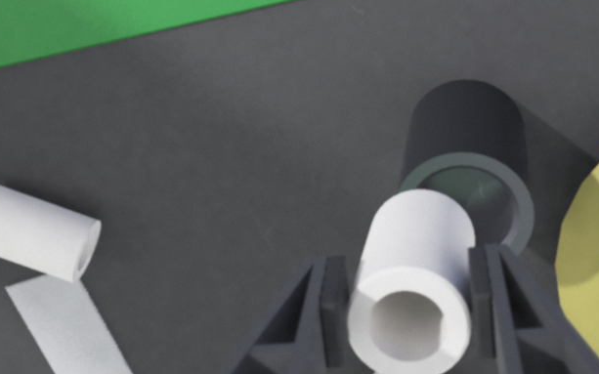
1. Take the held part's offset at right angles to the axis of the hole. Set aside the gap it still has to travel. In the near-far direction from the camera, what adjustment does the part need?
Move it farther from the camera.

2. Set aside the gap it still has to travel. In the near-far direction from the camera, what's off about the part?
It's too near the camera.

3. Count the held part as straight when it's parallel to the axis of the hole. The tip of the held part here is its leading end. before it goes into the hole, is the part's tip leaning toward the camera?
no

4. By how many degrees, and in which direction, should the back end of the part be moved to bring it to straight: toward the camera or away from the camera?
5.6°, away from the camera

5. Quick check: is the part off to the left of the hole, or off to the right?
It's off to the left.

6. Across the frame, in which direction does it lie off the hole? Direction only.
left

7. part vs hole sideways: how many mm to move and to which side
7.2 mm, right
